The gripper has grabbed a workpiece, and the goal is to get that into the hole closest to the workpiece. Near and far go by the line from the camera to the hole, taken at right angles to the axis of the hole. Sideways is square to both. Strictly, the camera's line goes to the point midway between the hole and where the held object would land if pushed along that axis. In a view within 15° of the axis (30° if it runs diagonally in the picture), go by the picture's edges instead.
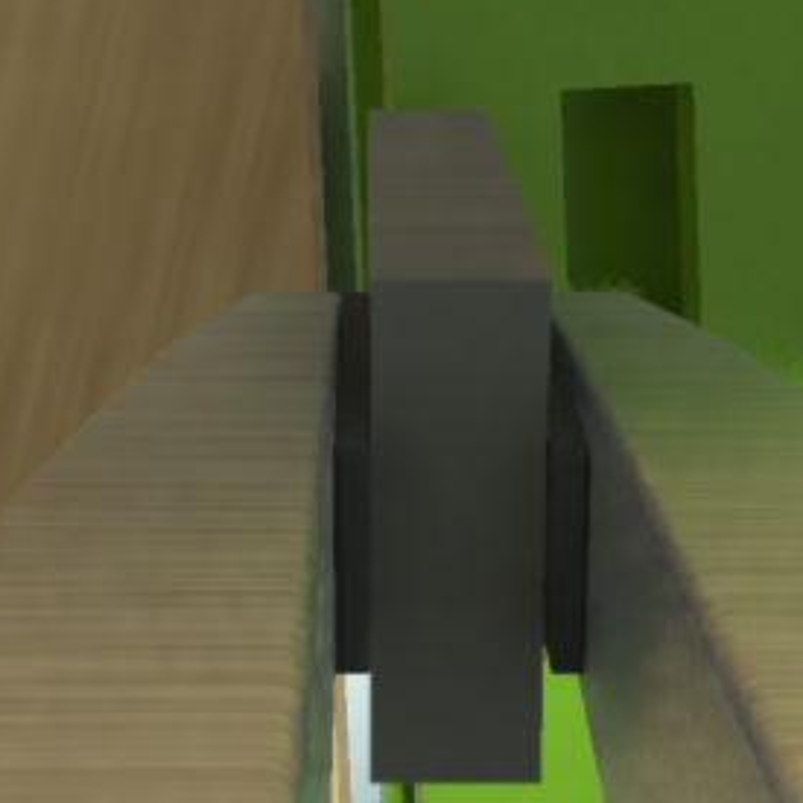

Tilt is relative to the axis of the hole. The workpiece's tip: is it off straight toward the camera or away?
Away, by 4°.

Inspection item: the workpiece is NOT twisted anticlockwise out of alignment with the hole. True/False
True

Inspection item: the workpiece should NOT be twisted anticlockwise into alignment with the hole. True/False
False

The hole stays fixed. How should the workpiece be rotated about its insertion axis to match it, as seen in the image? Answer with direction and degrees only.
counterclockwise 2 degrees

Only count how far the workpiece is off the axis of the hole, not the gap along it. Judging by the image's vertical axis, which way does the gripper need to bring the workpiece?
Up

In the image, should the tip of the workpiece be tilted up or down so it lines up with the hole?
down

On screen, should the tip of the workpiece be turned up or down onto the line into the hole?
down

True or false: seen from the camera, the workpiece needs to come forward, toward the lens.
False

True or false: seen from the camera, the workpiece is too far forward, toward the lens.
True
